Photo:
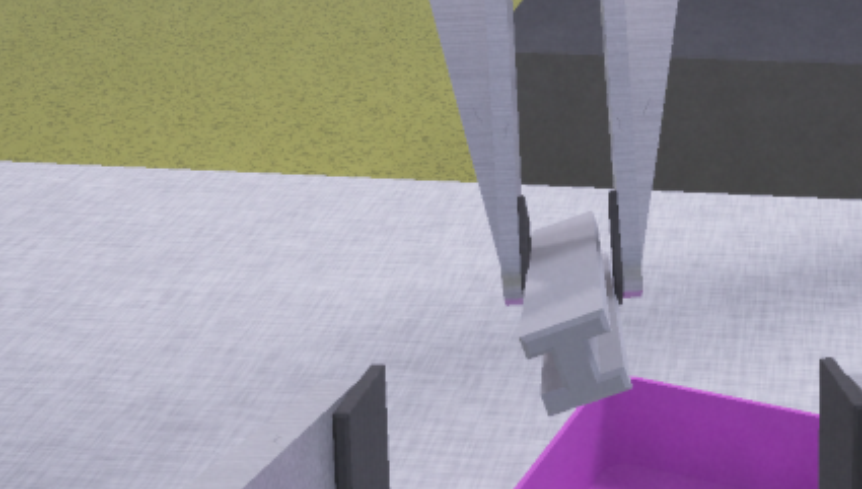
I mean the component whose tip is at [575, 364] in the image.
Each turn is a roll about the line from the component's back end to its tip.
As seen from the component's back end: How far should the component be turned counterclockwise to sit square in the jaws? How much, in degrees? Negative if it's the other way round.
+15.8

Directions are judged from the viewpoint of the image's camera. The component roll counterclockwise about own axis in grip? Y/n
yes

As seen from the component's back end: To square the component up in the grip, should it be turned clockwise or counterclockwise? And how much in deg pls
counterclockwise, 15.8°

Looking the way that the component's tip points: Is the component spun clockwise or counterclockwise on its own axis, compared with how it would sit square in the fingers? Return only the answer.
clockwise
